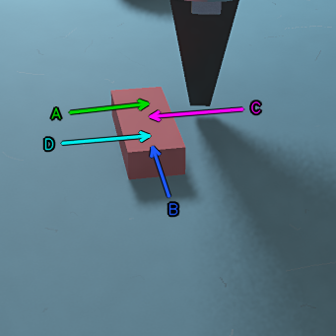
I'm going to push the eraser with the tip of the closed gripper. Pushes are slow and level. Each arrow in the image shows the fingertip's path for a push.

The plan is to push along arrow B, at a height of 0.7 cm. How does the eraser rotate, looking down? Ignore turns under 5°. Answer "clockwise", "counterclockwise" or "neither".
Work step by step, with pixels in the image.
The push goes from [168, 196] to [152, 147].
In the image, it goes mostly up.
The center of mass is at [146, 129].
The push's line passes through the center of mass.
Pushing up, through the center of mass, slides it with almost no turn.
Answer: neither
